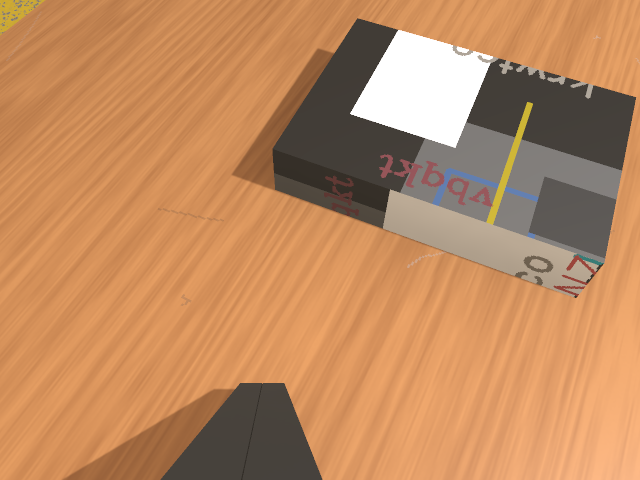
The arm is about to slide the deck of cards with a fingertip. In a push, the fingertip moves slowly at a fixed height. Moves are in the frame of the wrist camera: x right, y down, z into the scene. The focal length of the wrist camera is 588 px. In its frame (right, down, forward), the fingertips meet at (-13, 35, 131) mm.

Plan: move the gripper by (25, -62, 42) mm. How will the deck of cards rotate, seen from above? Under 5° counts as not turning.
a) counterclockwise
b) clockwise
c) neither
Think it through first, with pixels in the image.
The push goes from (262, 397) to (362, 149).
In the image, it goes mostly up.
The center of mass is at (455, 143). Projected to the push's height, it's at (453, 150).
The push's line passes left of the center of mass.
Pushing up, left of the center of mass, turns it clockwise.
Answer: b

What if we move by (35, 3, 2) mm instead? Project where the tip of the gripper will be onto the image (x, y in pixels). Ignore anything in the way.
(417, 406)

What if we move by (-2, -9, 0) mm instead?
(255, 358)
